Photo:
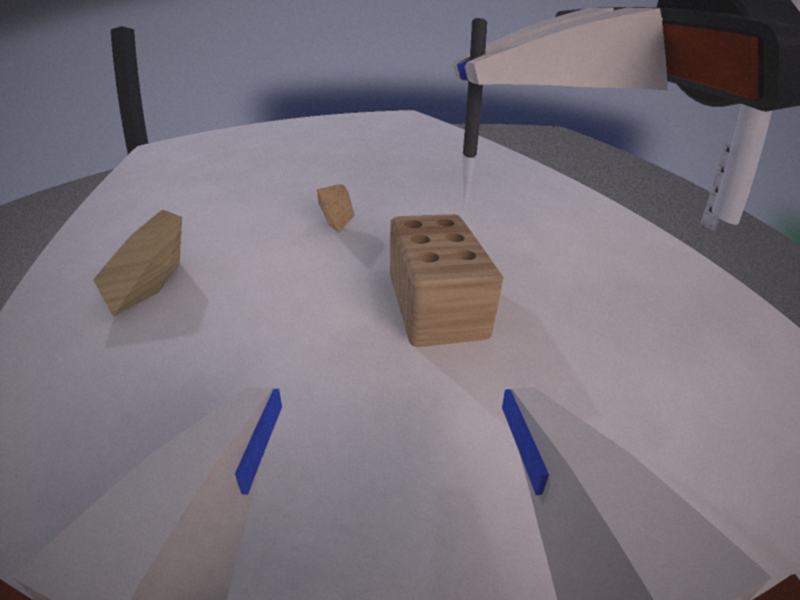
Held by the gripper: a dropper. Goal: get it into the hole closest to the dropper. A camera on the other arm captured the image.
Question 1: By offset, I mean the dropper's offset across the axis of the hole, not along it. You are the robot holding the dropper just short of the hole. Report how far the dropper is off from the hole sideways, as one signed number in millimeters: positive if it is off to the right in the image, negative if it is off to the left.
-3.0 mm
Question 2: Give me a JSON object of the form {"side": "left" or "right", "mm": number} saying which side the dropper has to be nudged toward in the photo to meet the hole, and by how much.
{"side": "right", "mm": 3.0}
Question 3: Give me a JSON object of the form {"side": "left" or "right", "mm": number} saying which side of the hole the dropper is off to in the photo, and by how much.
{"side": "left", "mm": 3.0}
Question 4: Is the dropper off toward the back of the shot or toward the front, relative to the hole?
Toward the front
